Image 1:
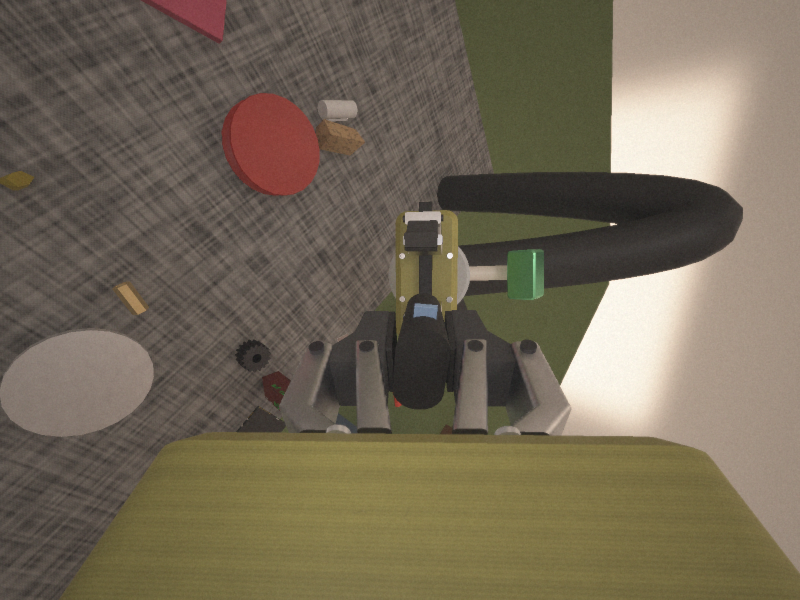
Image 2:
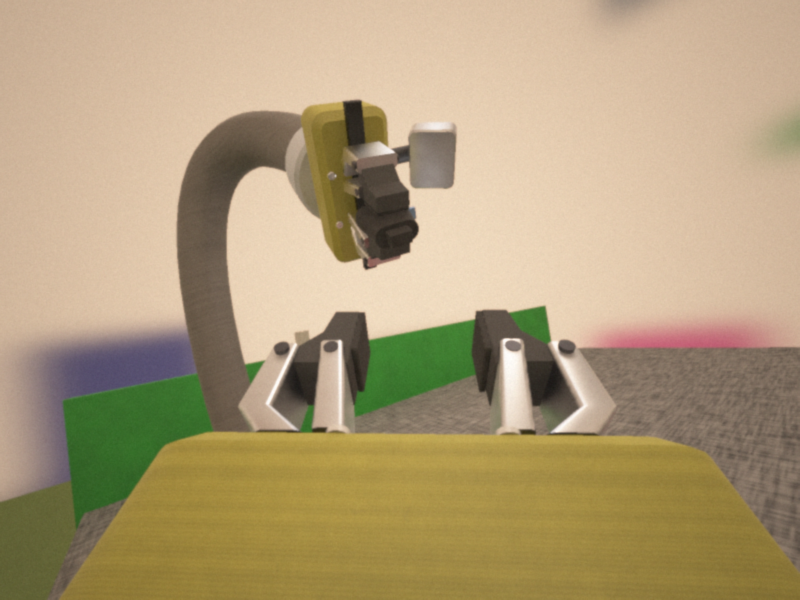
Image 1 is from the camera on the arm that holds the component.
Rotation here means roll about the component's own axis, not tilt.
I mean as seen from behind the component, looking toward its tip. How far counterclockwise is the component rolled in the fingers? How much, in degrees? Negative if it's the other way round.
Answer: -6
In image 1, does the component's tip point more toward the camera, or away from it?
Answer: Away
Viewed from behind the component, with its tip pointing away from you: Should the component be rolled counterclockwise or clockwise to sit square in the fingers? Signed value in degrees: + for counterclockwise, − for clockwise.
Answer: 6
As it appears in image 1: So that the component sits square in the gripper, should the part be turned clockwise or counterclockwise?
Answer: Counterclockwise
